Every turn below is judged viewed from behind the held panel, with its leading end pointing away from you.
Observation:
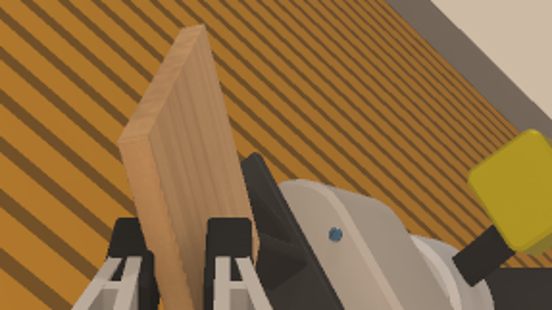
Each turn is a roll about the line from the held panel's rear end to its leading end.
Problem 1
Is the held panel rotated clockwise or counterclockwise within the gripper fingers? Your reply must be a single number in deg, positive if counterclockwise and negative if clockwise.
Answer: 13
